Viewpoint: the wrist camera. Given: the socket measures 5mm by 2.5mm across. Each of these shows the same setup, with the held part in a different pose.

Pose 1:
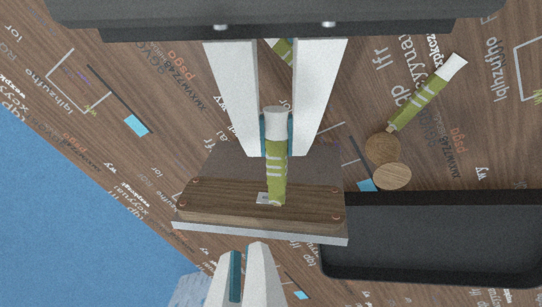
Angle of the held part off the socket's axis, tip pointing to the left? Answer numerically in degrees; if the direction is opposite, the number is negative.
1
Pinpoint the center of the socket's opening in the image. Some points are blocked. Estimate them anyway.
(266,197)

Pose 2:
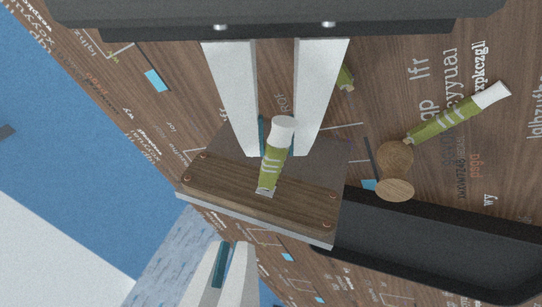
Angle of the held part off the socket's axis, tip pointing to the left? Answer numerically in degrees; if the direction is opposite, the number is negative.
6
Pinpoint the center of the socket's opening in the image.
(266,189)

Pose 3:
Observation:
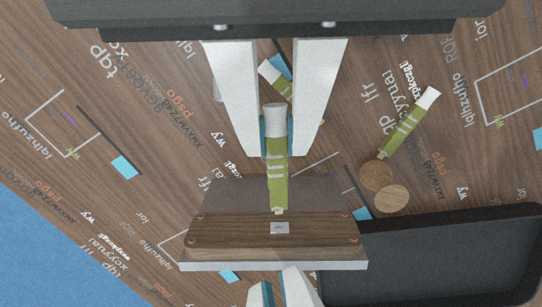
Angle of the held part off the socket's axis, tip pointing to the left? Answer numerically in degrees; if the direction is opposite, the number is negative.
-1
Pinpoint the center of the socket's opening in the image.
(279,227)

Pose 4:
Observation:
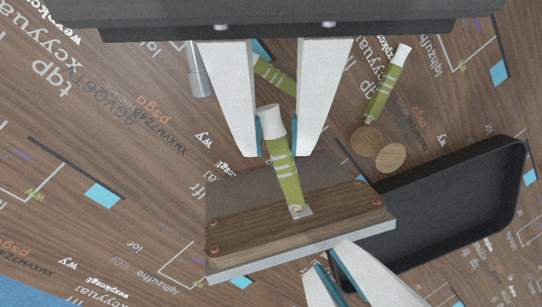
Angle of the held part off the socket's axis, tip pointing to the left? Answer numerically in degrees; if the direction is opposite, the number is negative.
-7
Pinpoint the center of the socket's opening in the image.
(300,210)

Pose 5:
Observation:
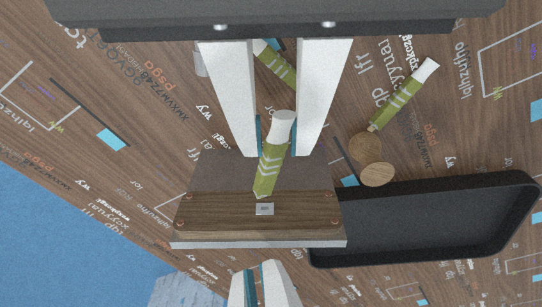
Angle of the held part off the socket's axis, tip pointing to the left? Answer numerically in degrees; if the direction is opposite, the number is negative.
12
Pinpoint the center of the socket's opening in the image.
(264,208)

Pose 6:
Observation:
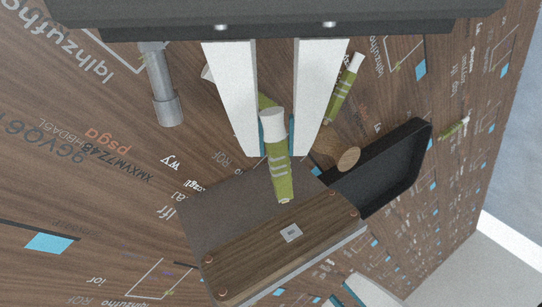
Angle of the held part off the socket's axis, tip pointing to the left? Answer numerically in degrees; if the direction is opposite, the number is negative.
-4
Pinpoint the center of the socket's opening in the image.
(291,232)

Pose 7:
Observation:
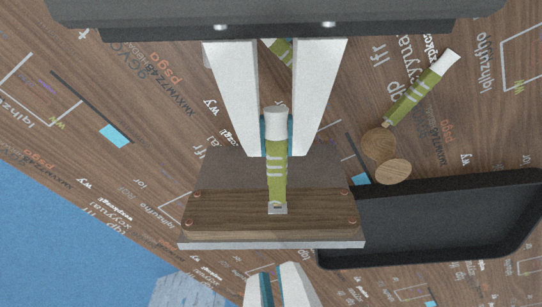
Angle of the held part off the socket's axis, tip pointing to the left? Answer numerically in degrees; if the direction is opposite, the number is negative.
0
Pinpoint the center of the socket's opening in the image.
(277,206)

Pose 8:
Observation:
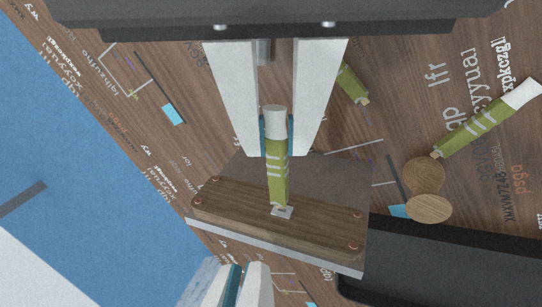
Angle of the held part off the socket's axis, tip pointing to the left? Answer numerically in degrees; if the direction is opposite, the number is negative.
-3
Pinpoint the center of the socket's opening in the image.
(282,209)
